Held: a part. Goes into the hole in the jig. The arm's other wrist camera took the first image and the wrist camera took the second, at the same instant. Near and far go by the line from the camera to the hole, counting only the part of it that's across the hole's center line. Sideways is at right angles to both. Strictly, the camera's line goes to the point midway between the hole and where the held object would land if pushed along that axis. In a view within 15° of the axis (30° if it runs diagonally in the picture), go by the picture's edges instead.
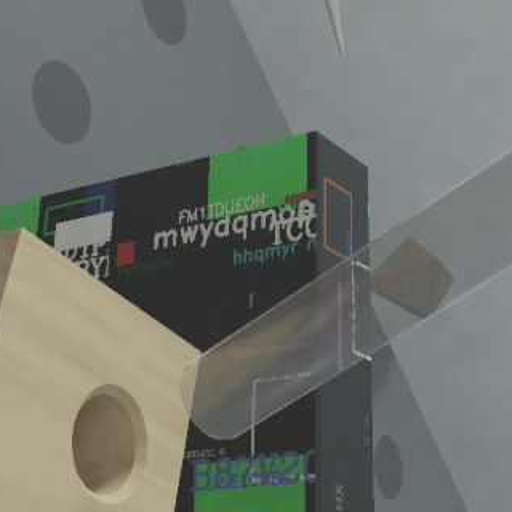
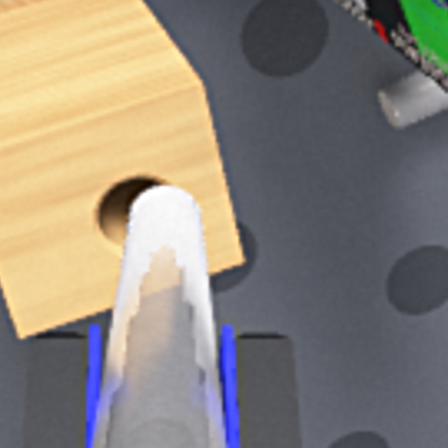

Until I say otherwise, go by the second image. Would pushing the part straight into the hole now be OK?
Not yet. Tilt the part's tail end 7° to the right and 20° further from the camera, pivoting on its tip. Move the part 3.1 mm to the left and 4.2 mm further from the camera. Then slide it straight in.
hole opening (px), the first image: [111, 443]
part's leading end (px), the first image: [207, 402]
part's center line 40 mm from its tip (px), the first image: [489, 222]
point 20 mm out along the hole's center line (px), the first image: [256, 428]
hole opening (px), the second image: [138, 216]
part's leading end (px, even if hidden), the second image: [165, 221]
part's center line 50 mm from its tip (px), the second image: [161, 348]
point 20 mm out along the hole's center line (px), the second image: [172, 289]
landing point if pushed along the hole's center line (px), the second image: [146, 184]
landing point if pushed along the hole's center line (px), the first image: [131, 411]
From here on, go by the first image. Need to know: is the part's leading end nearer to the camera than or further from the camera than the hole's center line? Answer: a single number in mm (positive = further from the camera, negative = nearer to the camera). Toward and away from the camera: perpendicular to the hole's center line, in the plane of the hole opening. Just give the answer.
4.0
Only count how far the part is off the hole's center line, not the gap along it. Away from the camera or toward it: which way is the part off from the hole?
away
